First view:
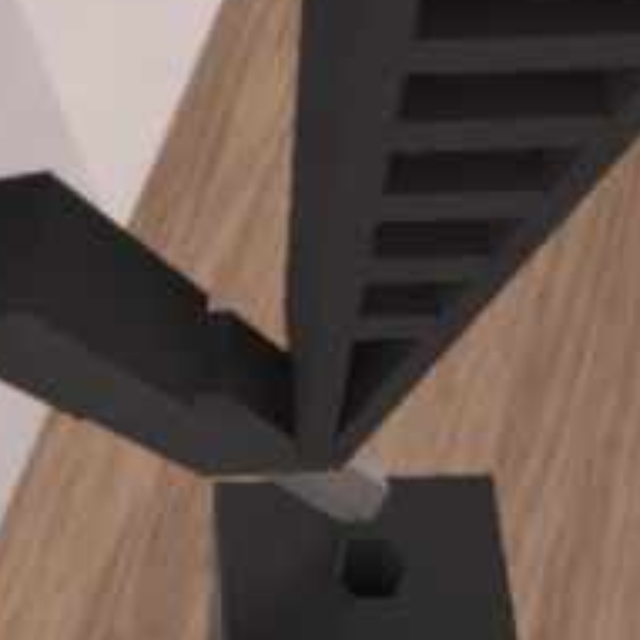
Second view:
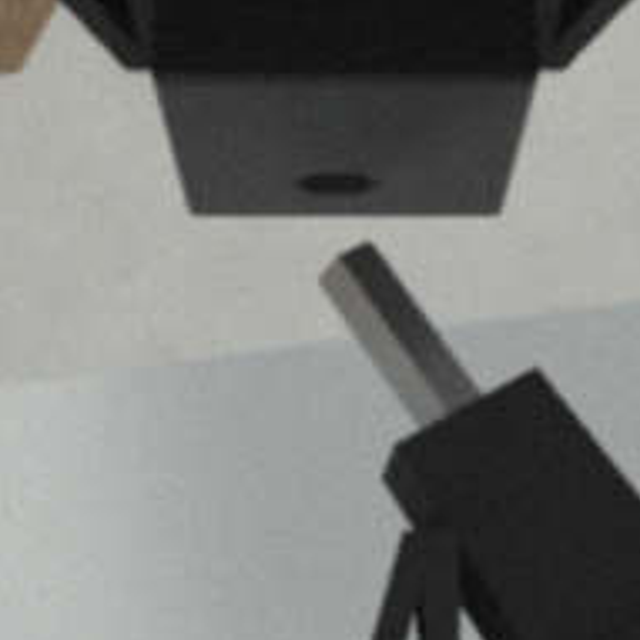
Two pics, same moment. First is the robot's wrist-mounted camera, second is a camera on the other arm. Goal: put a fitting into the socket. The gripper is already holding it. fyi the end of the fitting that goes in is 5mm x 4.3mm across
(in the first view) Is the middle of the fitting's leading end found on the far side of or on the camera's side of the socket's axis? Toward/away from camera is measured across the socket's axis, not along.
Far side
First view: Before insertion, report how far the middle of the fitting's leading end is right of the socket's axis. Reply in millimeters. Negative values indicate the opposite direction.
-1.6
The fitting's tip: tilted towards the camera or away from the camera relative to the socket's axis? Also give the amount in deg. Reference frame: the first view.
19° away
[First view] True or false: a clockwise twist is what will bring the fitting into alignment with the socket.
False
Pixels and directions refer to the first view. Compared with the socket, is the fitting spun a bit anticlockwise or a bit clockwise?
clockwise
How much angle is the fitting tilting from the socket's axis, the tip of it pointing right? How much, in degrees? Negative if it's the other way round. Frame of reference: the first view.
29
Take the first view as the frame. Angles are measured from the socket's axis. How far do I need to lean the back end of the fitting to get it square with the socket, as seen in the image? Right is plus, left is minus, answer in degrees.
29°
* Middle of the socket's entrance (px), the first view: (370, 568)
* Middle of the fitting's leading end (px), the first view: (360, 493)
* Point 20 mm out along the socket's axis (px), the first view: (397, 416)
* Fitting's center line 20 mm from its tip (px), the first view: (221, 406)
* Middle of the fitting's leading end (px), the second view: (347, 264)
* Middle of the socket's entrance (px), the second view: (336, 184)
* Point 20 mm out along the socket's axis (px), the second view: (336, 502)
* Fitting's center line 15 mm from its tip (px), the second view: (479, 450)
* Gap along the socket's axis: 4.3 mm
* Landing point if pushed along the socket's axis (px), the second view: (347, 201)
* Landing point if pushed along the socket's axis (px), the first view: (356, 523)
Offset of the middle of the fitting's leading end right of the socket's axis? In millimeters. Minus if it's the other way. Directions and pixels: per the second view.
0.7
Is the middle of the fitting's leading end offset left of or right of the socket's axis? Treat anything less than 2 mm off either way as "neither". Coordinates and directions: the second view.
neither
